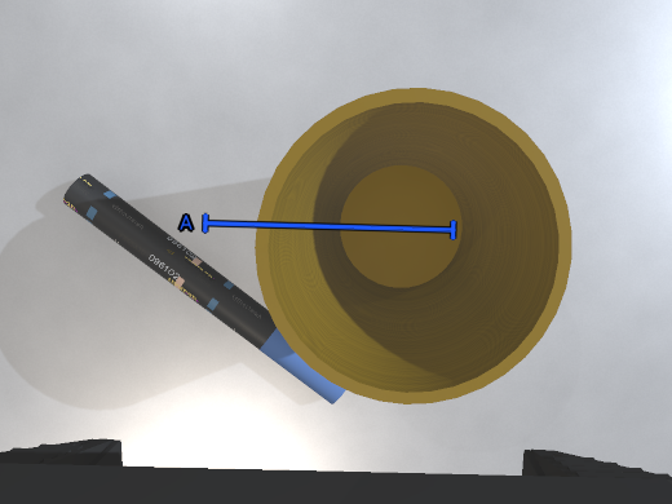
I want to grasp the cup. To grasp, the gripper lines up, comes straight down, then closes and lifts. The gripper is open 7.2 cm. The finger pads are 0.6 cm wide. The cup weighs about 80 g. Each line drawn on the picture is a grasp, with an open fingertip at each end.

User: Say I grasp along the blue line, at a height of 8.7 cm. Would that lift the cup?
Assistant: Yes
